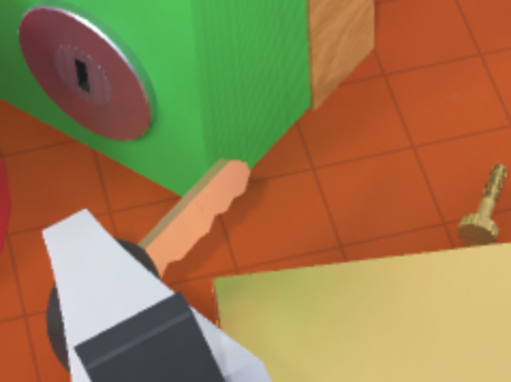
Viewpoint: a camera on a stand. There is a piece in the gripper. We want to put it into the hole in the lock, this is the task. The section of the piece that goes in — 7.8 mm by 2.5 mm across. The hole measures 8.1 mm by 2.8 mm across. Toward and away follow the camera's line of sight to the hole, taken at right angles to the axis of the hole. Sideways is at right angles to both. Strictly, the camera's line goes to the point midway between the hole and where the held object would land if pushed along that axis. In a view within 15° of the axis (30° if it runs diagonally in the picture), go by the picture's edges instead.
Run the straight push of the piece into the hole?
No. Twist the piece 21° clockwise, as seen from its tail end. Shift the piece 3.23 cm left and 1.98 cm away from the camera. Then slide it straight in.
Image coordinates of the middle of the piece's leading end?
(242, 165)
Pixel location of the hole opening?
(82, 75)
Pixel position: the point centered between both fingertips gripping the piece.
(101, 294)
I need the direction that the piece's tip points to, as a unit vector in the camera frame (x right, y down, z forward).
[0.61, -0.59, 0.53]
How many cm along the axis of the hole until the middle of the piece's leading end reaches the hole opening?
0.11 cm
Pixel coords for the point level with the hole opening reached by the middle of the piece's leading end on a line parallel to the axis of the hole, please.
(246, 162)
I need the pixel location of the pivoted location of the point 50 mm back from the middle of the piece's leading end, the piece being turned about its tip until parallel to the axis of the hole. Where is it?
(64, 354)
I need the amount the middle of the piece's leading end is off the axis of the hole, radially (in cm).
3.78 cm
